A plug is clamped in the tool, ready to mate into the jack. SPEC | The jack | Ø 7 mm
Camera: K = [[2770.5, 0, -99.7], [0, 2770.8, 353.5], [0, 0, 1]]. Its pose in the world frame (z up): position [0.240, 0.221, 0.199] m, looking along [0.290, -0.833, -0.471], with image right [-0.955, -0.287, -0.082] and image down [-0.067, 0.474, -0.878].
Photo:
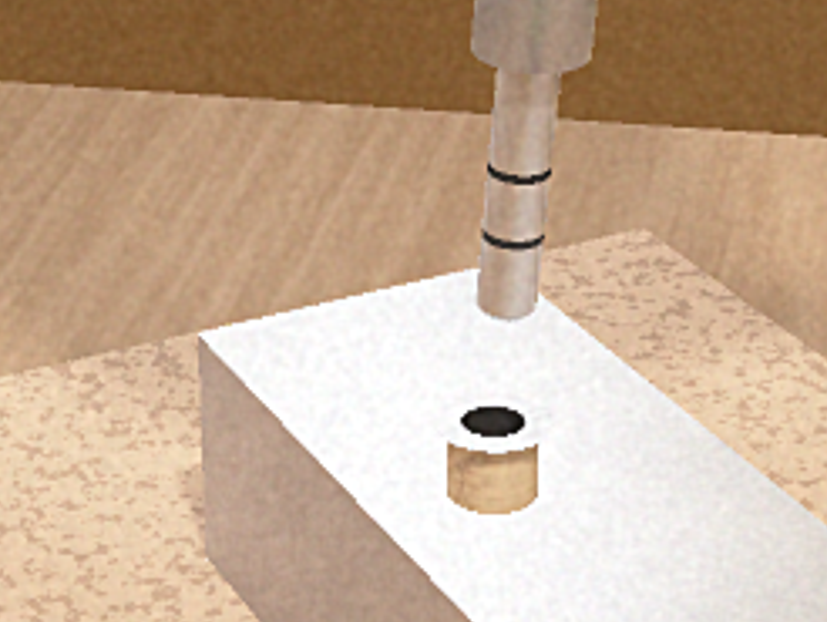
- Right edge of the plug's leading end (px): (526, 313)
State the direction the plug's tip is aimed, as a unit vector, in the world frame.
[0.06, 0.00, -1.00]
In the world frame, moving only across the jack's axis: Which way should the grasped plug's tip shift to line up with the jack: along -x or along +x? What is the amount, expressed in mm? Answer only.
1 mm +x
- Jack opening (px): (493, 421)
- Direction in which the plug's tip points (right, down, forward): [0.02, 0.87, 0.49]
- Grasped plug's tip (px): (505, 311)
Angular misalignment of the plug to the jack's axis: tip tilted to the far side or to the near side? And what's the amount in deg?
0°
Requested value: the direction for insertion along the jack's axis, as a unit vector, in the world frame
[0.00, 0.00, -1.00]
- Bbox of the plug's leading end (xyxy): [484, 302, 526, 321]
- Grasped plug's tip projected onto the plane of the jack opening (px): (502, 411)
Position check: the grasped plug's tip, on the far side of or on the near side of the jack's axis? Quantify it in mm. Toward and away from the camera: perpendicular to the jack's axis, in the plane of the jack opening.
2 mm to the far side
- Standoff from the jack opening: 12 mm
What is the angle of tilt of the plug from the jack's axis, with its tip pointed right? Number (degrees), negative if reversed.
-4
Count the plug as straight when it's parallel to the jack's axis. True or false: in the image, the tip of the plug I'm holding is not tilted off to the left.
False
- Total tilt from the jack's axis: 4°
